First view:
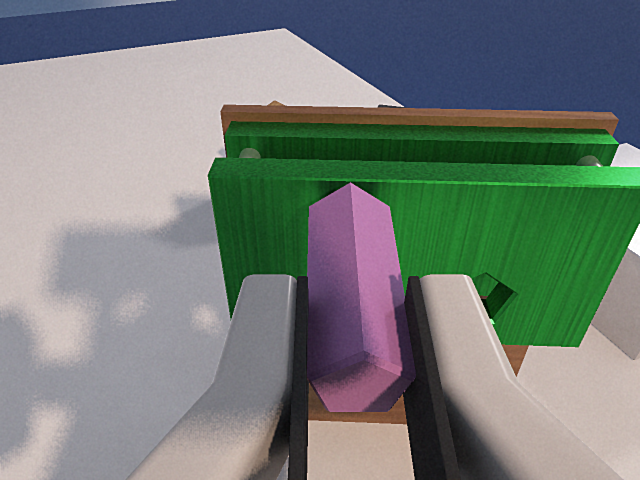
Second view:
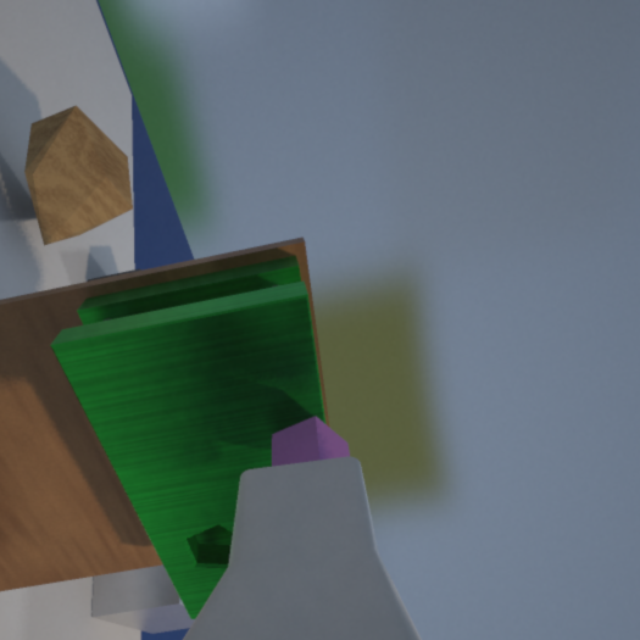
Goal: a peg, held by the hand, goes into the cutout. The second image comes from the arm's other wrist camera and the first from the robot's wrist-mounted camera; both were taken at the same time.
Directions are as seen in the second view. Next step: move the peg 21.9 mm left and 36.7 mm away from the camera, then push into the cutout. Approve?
No. Tilt the peg's back end 3° right and 3° toward the camera, pivoting on its leading end. Then make that move, and slide it straight in.
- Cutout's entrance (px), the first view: [477, 301]
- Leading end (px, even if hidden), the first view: [348, 214]
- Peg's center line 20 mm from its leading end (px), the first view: [353, 288]
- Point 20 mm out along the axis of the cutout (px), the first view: [497, 369]
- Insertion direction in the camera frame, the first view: [0.04, -0.62, 0.79]
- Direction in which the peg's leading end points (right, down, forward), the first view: [0.00, -0.67, 0.75]
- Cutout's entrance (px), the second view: [216, 549]
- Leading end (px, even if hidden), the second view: [307, 445]
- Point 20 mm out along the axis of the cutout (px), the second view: [212, 614]
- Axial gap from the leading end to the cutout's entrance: 5.5 mm
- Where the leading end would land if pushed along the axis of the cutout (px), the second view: [305, 431]
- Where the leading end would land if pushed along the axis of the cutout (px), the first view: [348, 199]
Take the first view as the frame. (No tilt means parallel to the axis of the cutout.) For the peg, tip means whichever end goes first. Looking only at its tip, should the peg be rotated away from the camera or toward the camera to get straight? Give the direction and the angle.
Away from the camera, 4°
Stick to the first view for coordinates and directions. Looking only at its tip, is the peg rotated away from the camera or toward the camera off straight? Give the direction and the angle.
Toward the camera, 4°
